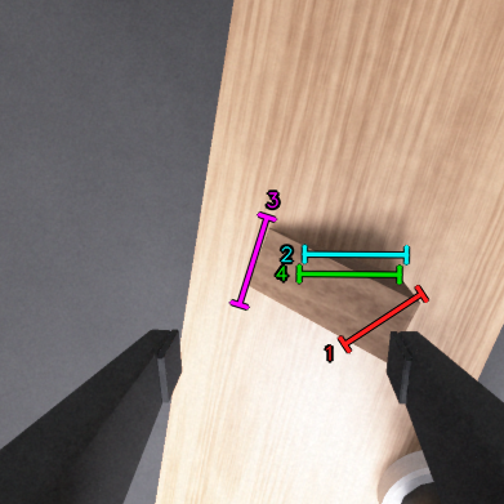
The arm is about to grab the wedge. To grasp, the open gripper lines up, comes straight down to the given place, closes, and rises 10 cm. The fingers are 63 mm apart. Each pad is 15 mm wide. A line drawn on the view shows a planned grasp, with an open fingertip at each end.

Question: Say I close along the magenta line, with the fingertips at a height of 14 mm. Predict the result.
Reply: The fingers miss it, and close on air.
